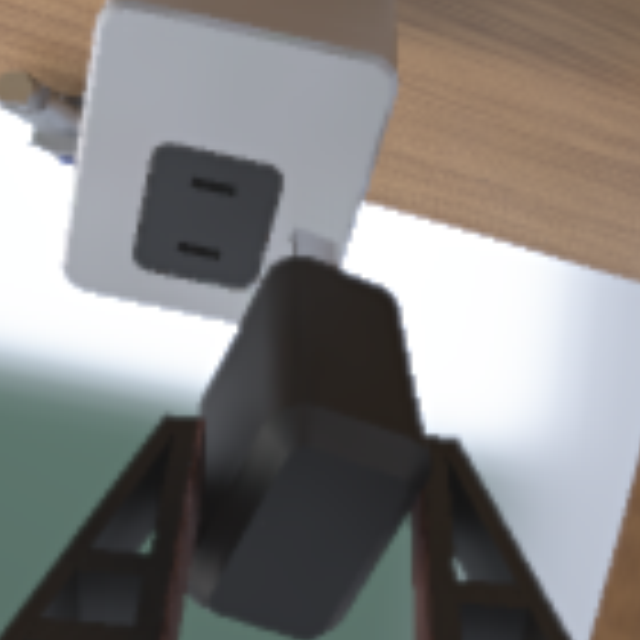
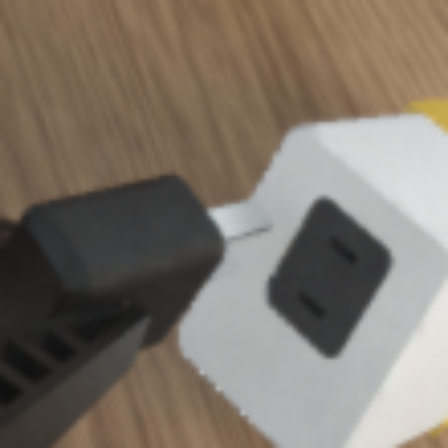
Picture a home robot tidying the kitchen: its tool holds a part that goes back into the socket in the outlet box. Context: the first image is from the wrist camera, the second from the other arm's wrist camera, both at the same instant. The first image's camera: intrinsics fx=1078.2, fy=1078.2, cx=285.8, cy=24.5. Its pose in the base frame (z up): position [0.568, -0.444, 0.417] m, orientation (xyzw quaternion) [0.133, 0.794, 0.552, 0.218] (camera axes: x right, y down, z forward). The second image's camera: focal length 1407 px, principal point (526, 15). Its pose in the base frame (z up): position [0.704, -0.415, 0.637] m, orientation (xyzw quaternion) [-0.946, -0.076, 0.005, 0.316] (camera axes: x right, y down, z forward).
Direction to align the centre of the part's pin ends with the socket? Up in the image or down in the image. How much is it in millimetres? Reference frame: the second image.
10.7 mm down
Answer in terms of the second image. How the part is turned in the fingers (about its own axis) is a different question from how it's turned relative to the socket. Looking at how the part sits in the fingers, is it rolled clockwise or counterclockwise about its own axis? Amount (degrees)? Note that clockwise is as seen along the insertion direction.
21° clockwise
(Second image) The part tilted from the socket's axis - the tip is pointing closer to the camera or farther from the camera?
closer
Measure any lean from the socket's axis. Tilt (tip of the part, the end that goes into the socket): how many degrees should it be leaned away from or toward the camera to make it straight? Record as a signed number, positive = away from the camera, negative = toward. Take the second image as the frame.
8°
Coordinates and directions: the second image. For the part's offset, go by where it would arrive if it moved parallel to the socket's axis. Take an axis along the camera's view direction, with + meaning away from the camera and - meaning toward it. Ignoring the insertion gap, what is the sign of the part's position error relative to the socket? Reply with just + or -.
+
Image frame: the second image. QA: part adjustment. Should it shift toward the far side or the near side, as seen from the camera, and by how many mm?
Near side, 9.7 mm
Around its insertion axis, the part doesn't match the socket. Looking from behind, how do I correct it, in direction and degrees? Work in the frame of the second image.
Counter-clockwise by 11°
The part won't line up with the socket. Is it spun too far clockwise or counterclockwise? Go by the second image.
It's spun 11° too far clockwise.
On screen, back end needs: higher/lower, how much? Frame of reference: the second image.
Higher, 3°
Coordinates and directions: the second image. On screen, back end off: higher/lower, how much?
Lower, 3°
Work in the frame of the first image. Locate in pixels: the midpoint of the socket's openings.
(206, 219)
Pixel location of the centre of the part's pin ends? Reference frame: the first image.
(295, 270)
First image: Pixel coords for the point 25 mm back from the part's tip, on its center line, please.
(299, 383)
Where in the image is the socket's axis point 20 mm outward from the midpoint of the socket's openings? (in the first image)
(186, 310)
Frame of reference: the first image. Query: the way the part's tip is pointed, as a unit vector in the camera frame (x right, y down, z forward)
[-0.01, -0.35, 0.94]
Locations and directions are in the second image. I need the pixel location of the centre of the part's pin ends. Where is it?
(248, 236)
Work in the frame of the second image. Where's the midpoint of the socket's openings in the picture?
(326, 277)
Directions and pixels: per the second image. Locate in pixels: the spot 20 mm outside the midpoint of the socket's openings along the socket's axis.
(260, 295)
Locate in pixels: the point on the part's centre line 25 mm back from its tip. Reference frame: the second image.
(142, 266)
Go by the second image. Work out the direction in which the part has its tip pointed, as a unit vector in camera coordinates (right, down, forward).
[0.55, -0.07, 0.83]
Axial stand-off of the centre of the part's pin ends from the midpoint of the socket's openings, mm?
7.5 mm
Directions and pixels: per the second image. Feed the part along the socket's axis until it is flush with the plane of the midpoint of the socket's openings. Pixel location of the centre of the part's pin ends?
(272, 230)
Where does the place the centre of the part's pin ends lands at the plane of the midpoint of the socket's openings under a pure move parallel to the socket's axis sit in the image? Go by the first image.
(298, 238)
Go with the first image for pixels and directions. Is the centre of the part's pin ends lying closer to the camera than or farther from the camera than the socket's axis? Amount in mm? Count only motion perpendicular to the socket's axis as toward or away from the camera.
0.9 mm farther
